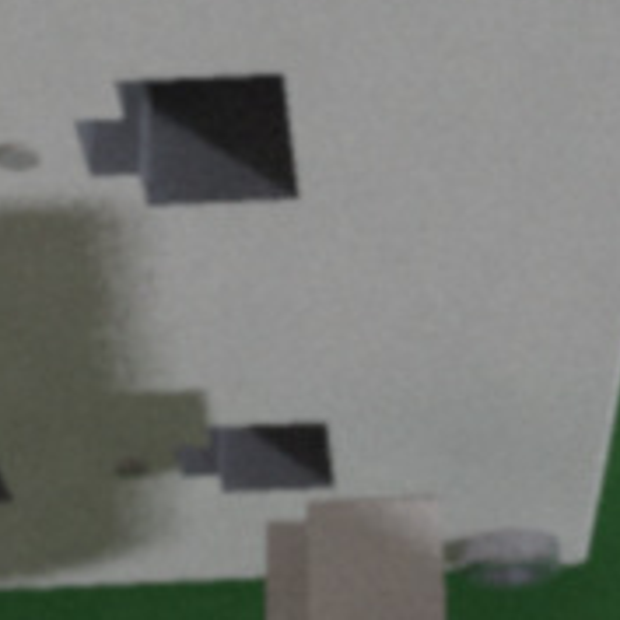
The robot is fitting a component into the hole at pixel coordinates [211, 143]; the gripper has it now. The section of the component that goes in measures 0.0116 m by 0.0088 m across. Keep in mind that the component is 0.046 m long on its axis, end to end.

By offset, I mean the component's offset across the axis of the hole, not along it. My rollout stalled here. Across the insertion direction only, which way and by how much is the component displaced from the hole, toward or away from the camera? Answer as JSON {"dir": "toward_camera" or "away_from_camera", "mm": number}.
{"dir": "away_from_camera", "mm": 27.2}

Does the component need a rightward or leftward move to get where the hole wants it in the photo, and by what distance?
Leftward, 7.3 mm

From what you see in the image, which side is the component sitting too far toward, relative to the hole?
The right
